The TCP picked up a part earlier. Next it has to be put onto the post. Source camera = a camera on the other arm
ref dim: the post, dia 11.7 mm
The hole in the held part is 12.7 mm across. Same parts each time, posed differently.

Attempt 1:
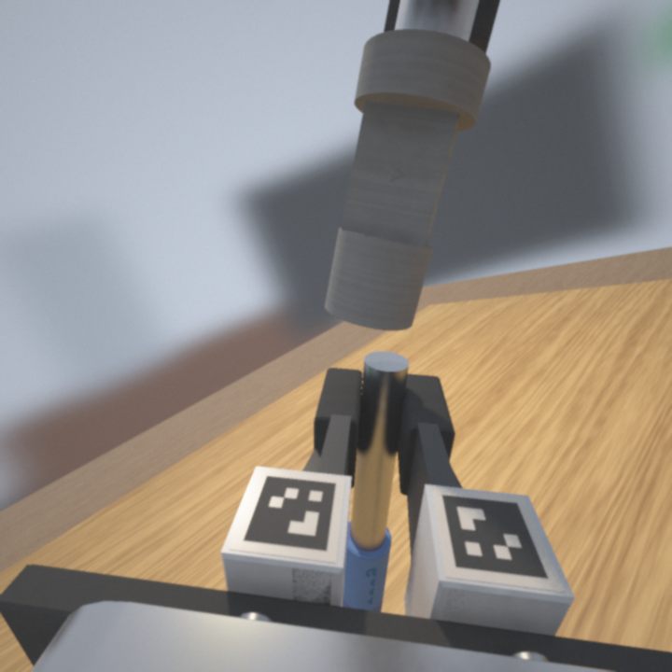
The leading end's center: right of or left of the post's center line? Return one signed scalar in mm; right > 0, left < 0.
-5.7
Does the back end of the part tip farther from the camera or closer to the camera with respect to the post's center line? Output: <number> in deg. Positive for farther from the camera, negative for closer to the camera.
5
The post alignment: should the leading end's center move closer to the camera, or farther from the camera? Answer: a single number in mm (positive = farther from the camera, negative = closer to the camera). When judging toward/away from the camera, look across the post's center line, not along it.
2.1
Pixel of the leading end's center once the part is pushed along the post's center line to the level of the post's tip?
x=364, y=362
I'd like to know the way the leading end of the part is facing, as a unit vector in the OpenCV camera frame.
[-0.18, 0.93, 0.32]
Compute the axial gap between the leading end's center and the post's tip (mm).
12.9

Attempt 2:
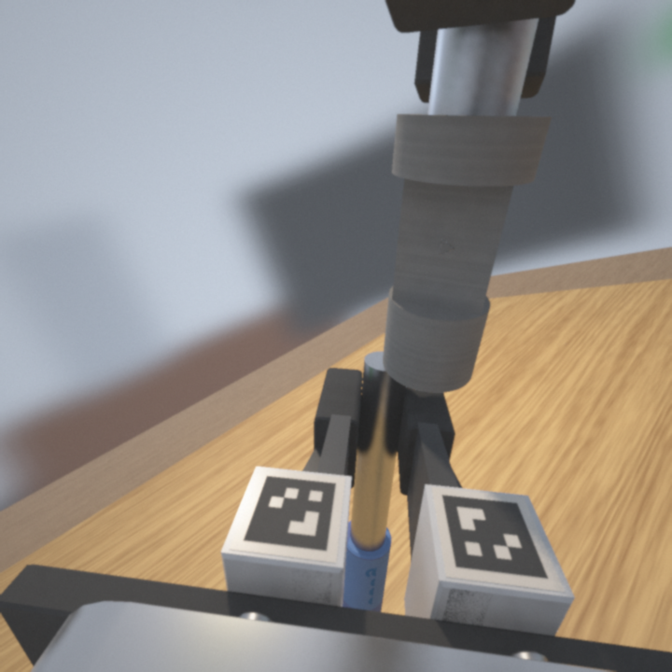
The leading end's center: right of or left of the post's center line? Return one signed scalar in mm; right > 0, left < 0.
10.0
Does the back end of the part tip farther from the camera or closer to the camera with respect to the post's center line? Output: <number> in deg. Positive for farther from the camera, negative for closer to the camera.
-9
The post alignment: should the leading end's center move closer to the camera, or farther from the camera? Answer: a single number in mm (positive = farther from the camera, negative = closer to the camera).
2.7
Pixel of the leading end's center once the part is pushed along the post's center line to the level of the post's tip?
x=425, y=371
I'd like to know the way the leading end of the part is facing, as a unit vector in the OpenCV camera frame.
[-0.01, 0.85, 0.53]
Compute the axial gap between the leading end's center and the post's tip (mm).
1.8

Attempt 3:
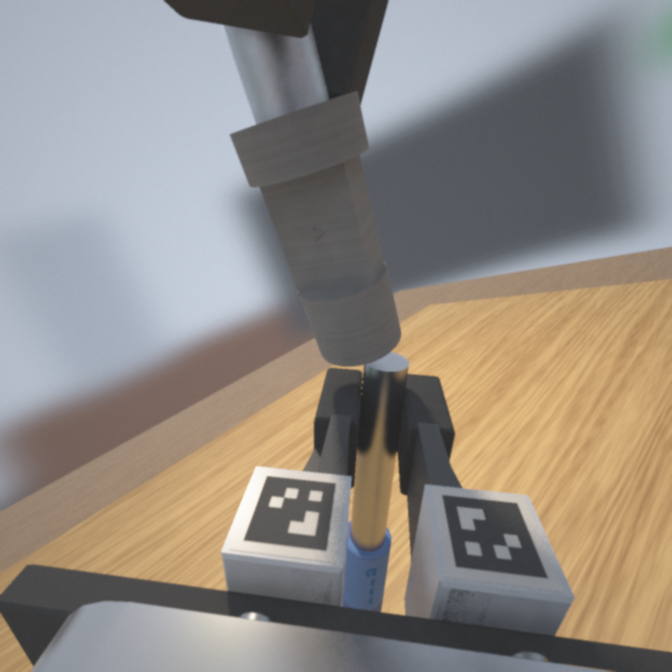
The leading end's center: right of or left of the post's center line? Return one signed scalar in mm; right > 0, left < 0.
-7.3
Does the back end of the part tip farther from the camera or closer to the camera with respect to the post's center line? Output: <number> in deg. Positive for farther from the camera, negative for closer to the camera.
-12
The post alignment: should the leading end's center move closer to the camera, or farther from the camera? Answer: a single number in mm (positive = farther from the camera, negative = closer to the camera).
-1.1
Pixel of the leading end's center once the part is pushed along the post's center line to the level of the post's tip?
x=359, y=356
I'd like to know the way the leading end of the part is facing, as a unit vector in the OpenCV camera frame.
[0.27, 0.81, 0.52]
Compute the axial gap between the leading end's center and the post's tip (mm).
4.5

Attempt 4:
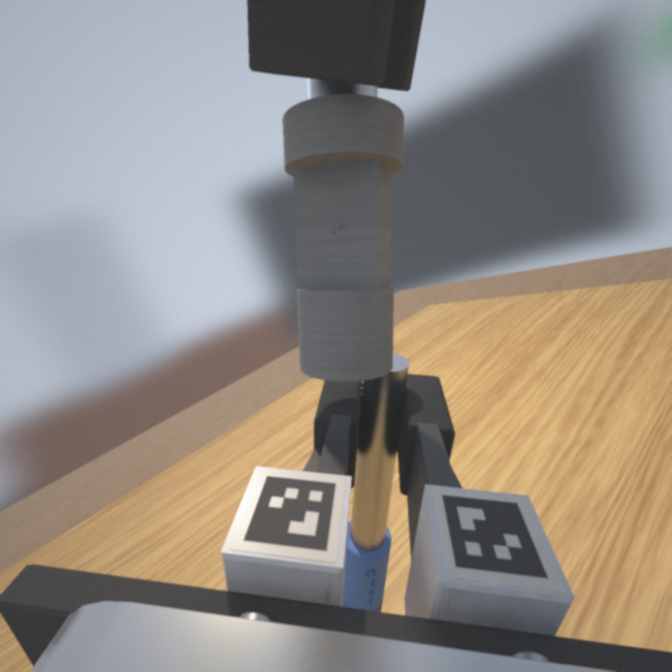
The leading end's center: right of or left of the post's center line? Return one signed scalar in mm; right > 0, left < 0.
-9.8
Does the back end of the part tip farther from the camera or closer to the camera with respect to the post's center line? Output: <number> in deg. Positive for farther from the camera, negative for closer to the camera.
12
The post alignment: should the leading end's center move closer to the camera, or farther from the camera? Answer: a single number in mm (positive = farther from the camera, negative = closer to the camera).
10.5
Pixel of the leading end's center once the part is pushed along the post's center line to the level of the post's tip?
x=345, y=376
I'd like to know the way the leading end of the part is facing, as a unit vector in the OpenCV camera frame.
[0.02, 0.98, 0.19]
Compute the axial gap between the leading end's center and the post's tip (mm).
2.5

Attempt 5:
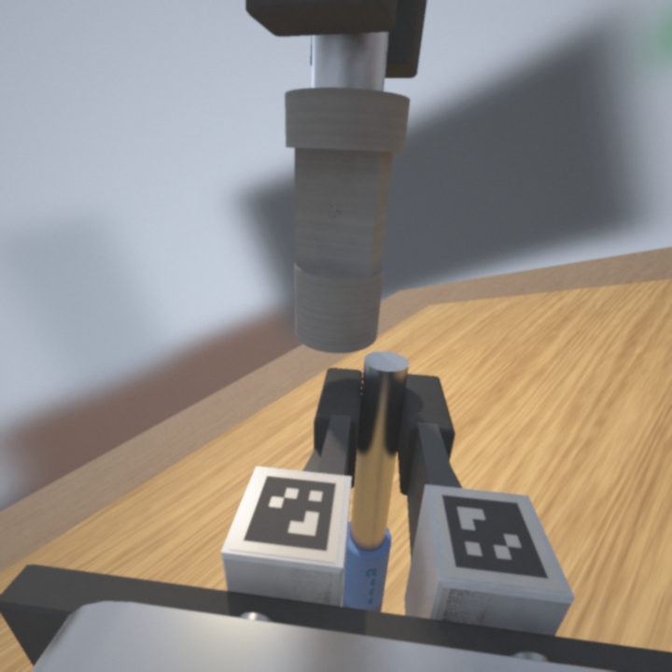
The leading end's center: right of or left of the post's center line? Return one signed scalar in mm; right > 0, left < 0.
-13.9
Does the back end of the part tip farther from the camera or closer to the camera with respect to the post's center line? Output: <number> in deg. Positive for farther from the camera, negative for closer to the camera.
-4
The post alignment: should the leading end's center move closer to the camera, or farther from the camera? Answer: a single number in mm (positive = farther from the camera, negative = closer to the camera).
-2.9
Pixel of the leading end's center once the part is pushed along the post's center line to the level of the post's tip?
x=335, y=351
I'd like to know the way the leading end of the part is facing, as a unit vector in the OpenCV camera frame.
[-0.04, 0.89, 0.45]
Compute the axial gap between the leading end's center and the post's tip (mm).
5.4
